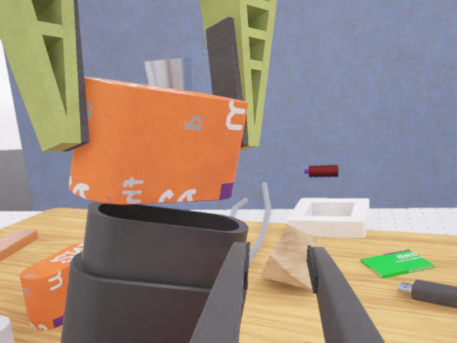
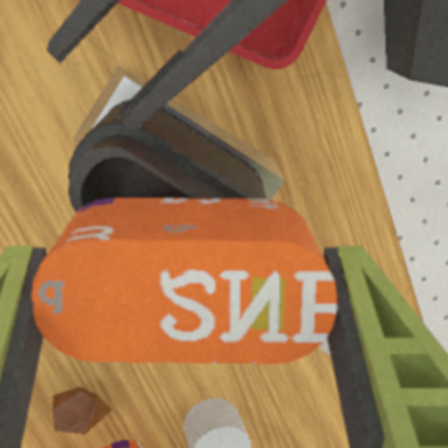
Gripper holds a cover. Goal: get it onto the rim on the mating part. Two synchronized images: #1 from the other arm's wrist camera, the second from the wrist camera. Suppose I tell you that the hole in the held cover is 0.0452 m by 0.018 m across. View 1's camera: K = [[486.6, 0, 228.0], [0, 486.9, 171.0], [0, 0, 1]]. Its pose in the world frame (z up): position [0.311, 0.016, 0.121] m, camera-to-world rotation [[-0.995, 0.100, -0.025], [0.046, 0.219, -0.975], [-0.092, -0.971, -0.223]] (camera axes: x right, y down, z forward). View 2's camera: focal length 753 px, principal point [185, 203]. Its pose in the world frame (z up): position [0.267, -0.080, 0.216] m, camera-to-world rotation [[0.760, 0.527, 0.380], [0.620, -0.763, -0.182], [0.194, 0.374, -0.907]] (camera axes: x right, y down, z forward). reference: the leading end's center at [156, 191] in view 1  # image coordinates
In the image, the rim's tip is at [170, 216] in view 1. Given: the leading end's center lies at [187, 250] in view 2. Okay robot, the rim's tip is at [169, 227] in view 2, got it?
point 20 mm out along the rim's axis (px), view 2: [164, 258]
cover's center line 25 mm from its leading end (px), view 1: [170, 100]
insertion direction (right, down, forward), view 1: [-0.17, 0.97, 0.18]
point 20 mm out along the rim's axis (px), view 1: [181, 145]
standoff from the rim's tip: 6 mm
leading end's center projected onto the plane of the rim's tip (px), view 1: [153, 213]
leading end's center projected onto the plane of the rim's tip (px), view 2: [188, 240]
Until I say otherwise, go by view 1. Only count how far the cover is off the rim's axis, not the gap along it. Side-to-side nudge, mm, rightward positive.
5 mm
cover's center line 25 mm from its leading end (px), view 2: [183, 297]
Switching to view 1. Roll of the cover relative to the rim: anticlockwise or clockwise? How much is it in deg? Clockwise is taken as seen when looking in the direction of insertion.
anticlockwise, 33°
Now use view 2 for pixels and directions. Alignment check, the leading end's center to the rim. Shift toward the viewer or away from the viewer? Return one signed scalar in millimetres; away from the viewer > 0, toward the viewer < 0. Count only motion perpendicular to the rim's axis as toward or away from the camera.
-2
